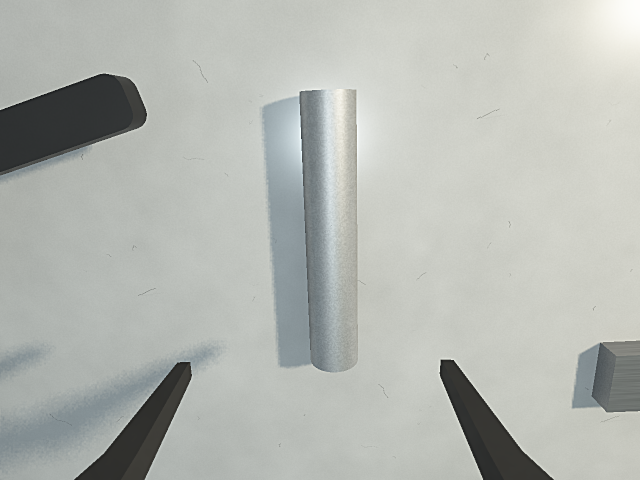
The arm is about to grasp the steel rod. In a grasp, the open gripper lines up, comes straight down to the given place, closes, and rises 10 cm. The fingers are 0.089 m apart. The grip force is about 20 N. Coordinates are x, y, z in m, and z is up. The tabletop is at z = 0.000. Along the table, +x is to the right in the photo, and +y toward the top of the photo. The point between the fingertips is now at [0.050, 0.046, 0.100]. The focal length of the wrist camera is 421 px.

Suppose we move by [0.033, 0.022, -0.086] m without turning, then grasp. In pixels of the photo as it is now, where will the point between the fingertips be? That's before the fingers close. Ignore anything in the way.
[379, 239]

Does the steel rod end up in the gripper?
Yes.

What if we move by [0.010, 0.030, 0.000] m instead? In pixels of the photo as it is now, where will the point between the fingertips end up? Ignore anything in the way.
[345, 290]

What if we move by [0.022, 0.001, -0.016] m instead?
[372, 342]

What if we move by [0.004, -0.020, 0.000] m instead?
[325, 414]

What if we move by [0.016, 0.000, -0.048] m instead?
[350, 308]

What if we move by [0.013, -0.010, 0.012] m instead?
[352, 415]

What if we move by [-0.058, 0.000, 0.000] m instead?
[153, 367]

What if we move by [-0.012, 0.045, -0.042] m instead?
[288, 216]
